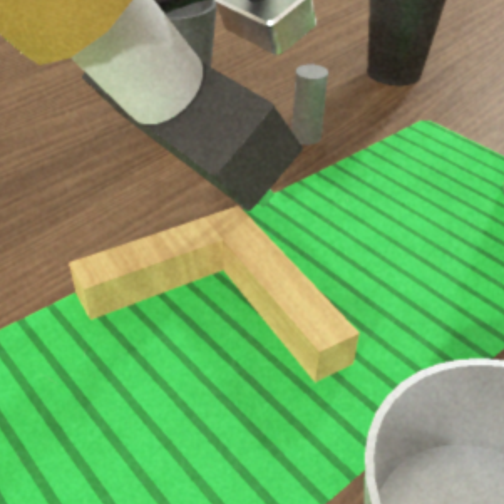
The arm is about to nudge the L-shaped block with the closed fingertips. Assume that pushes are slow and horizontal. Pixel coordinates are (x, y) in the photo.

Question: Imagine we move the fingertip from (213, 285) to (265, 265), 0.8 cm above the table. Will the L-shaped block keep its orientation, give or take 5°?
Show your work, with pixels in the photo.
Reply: In the photo, it goes mostly right.
The center of mass is at (221, 277). Projected to the push's height, it's at (221, 283).
The push's line passes through the center of mass.
Pushing right, through the center of mass, slides it with almost no turn.
Answer: Yes.
